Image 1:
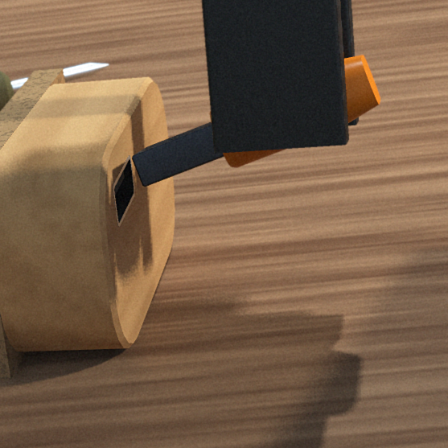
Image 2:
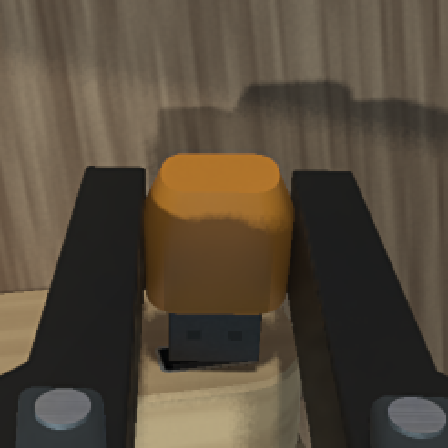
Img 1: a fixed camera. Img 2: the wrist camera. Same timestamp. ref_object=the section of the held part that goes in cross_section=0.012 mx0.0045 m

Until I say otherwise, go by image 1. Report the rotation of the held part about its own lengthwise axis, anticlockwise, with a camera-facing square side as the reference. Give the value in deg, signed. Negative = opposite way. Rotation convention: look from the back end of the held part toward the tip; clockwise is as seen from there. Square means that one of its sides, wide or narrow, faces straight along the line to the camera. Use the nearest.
3

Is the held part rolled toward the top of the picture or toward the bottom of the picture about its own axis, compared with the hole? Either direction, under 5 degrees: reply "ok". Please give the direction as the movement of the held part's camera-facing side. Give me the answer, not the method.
up

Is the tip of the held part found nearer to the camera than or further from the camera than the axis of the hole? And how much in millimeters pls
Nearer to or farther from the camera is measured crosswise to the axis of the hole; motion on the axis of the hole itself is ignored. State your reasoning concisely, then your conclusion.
Image 1: tip at (144, 166), hole at (124, 190)
Image 2: tip at (213, 348), hole at (206, 355)
Let g be the gap along the axis, d the offset away from image 1's camera, and s the offset downward in image 1
s ≈ -3.0 mm
In image 1 it looks 3.0 mm out along the axis: 0.98 g + 0.21 d = 3.0
In image 2 it looks 0.9 mm across the axis (right is positive): -1.0 d + 0.08 s = 0.9
Solving: g = 3.3 mm, d = -1.1 mm
Answer: nearer, 1.1 mm

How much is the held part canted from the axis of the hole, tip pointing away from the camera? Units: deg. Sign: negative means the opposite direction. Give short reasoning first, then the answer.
If it were straight, the held part would be seen about 79° from end-on
It's seen about 78° from end-on
Its back end leans 79 - 78 = 1° nearer to the camera, so its tip points further from the camera
Answer: 1

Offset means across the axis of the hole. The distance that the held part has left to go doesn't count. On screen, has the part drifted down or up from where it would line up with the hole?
Up

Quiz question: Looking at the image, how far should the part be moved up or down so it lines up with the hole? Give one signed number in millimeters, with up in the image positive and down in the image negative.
-3.0 mm

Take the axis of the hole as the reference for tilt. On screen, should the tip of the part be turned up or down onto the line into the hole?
up

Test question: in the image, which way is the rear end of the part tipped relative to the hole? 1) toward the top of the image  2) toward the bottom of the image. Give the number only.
1
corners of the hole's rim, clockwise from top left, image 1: (129, 157), (134, 191), (118, 224), (113, 188)
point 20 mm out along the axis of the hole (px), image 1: (268, 181)
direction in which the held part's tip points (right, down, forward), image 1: [-0.90, 0.35, 0.27]
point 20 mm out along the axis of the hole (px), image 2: (210, 228)
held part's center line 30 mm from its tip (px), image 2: (219, 188)
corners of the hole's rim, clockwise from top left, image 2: (157, 349), (245, 339), (255, 361), (165, 371)
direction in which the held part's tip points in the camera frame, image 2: [0.01, 0.76, 0.64]
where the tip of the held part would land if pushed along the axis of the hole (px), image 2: (212, 369)
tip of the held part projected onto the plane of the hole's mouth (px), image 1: (121, 168)
